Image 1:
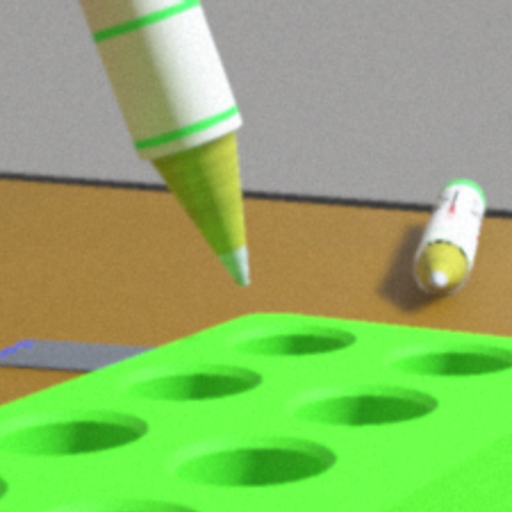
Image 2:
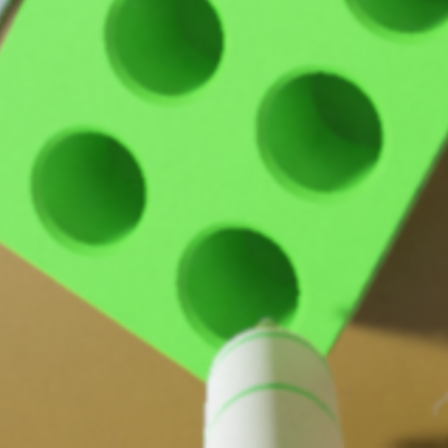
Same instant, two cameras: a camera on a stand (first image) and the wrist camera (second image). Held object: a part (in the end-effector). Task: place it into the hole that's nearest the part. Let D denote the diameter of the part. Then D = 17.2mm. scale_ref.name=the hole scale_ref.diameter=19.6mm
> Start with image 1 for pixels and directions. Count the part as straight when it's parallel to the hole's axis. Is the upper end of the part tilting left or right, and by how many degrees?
Left, 18 degrees
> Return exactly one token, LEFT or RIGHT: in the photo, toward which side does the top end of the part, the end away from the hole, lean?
LEFT
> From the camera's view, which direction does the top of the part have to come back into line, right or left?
Right
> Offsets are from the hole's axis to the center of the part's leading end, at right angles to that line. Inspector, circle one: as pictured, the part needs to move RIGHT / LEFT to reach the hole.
Right
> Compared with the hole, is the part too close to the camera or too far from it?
Too far
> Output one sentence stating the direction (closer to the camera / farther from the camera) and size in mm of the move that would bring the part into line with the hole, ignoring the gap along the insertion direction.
Move it 2 mm closer to the camera.
